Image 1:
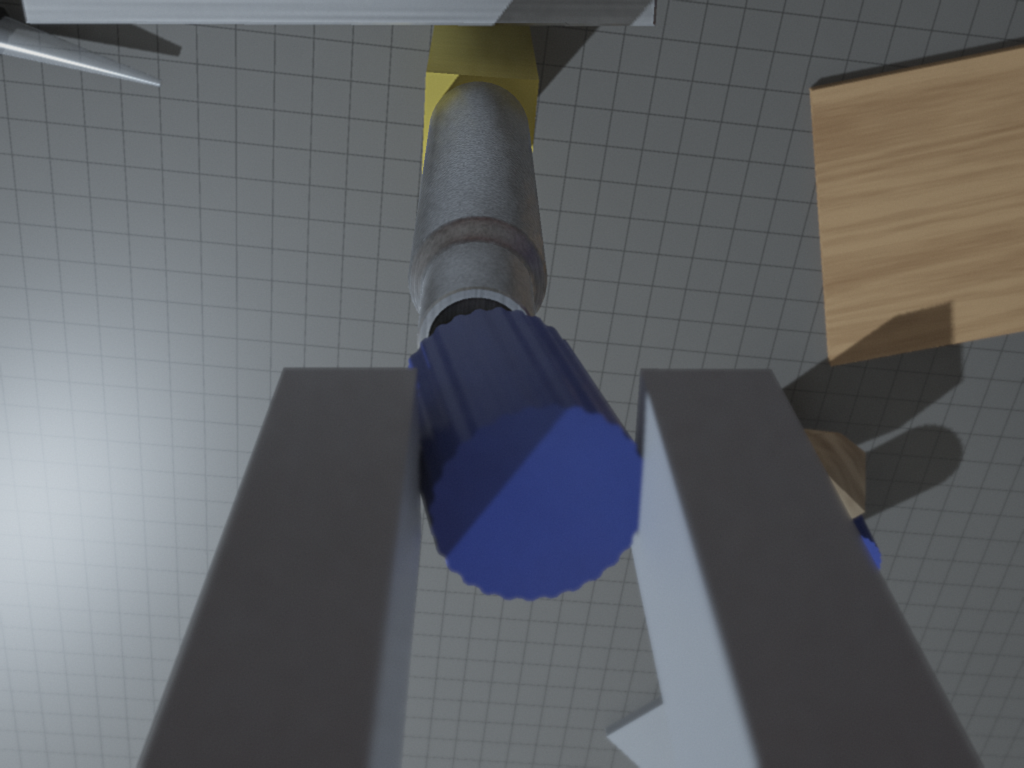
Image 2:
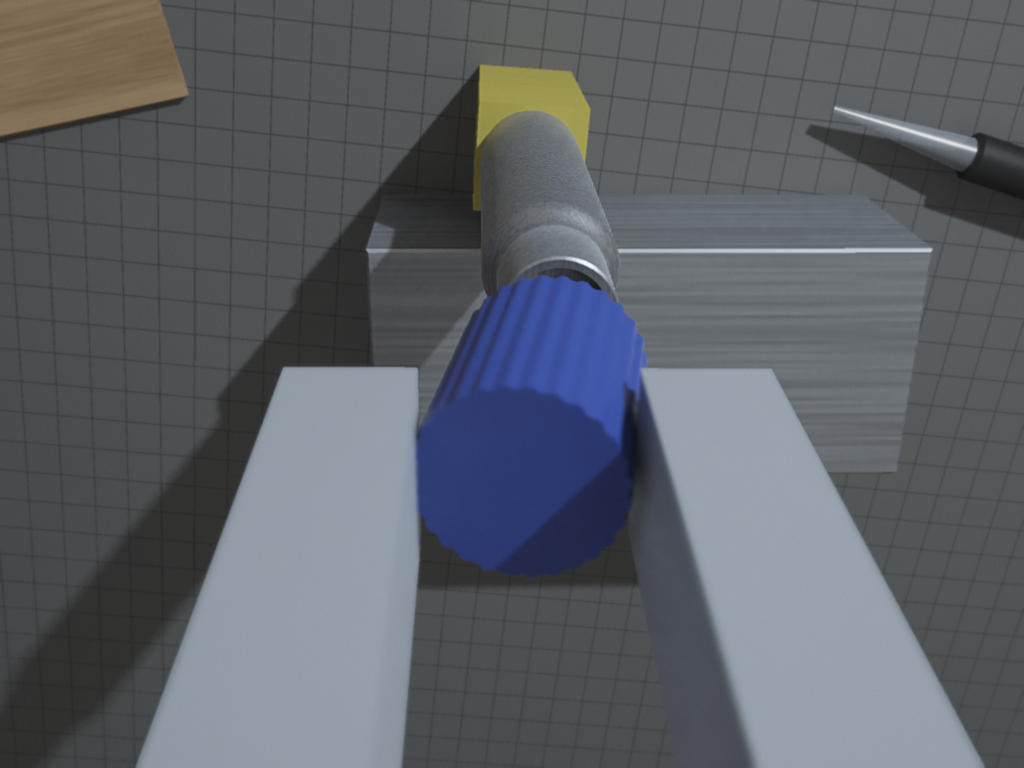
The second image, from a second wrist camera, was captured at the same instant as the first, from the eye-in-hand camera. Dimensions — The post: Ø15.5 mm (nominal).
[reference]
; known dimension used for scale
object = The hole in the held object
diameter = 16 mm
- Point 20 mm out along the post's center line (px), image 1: [476, 423]
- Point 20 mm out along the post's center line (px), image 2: [570, 377]
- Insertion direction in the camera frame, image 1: [-0.03, -0.49, 0.87]
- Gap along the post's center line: 0.0144 m
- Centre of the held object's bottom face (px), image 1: [490, 394]
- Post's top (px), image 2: [559, 315]
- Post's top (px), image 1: [477, 342]
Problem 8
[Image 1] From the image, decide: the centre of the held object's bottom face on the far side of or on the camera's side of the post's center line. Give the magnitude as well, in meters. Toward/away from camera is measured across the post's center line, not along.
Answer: 0.0005 m to the camera's side
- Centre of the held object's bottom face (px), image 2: [552, 362]
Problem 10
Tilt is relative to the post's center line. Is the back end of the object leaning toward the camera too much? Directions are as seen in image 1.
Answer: Yes
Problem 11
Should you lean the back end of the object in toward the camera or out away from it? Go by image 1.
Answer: away
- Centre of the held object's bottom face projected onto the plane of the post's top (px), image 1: [490, 338]
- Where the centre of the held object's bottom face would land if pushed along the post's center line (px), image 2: [546, 319]
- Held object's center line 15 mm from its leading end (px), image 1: [517, 454]
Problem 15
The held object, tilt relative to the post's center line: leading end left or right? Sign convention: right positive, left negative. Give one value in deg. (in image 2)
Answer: 11
